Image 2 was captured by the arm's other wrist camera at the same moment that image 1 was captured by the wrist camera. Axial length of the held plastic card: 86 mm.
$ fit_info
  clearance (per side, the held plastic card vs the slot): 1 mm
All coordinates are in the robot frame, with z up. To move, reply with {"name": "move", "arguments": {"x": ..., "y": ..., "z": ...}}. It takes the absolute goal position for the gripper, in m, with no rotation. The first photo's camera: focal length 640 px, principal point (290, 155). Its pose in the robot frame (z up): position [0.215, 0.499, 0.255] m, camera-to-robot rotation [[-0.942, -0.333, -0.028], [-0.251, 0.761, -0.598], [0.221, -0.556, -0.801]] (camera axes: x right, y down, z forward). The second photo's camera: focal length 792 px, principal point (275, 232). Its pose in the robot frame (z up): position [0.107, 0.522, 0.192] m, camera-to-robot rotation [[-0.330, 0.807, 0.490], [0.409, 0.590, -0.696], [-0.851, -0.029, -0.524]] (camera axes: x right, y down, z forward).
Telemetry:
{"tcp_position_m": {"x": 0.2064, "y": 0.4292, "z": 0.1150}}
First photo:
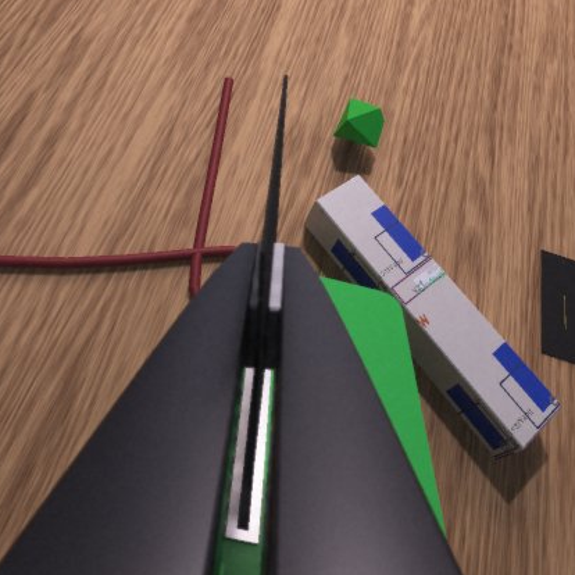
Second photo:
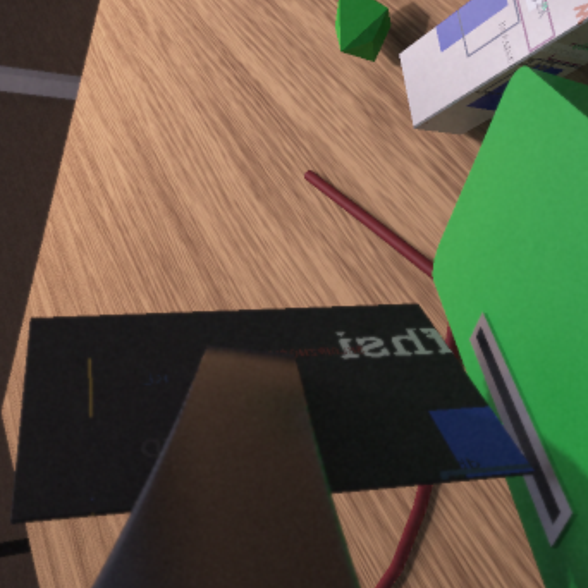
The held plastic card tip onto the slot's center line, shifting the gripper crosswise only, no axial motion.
{"name": "move", "arguments": {"x": 0.2058, "y": 0.4361, "z": 0.1186}}
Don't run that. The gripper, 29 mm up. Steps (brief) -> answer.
Now at {"x": 0.2064, "y": 0.4292, "z": 0.1150}
Move by {"x": 0.0000, "y": 0.0000, "z": 0.0290}
x: 0.2064 + 0.0000 = 0.2064
y: 0.4292 + 0.0000 = 0.4292
z: 0.1150 + 0.0290 = 0.1440
=> {"name": "move", "arguments": {"x": 0.2064, "y": 0.4292, "z": 0.1440}}
